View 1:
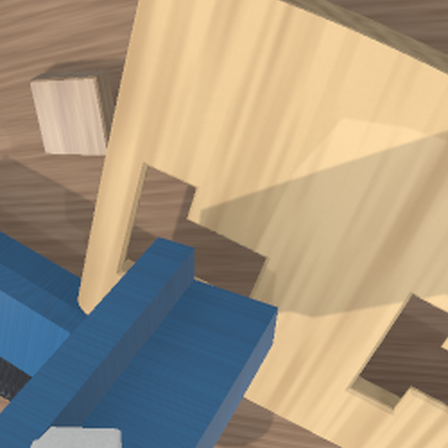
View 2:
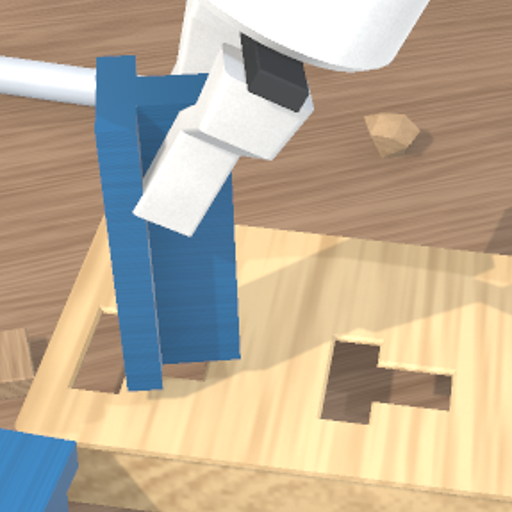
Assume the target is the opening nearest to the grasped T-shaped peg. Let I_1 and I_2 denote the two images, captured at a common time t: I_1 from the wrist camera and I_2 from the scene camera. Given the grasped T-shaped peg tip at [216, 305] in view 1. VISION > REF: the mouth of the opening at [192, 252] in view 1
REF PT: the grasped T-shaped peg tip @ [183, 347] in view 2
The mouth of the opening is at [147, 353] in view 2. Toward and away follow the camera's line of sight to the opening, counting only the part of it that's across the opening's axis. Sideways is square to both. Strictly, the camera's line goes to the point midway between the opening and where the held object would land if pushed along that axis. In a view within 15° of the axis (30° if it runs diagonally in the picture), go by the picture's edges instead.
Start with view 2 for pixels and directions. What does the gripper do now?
Tilt the grasped T-shaped peg's rear end 3 degrees right and 4 degrees farther from the camera, pivoting on its leading end. Turn it 13 degrees clockwise, as seen from its rear end. Move the grasped T-shaped peg 11 mm left and 8 mm farther from the camera. Then slide it straight in.
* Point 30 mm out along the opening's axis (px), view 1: [140, 318]
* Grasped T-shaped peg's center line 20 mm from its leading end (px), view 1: [180, 357]
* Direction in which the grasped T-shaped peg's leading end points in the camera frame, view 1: [0.49, -0.58, 0.65]
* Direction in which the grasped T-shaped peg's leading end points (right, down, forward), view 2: [0.00, 0.72, 0.69]
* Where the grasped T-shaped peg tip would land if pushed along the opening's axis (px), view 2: [183, 369]
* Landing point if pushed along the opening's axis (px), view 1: [227, 287]
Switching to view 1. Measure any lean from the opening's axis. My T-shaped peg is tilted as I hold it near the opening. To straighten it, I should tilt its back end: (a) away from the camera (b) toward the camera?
b
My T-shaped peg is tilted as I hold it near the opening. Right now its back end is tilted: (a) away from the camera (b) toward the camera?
a
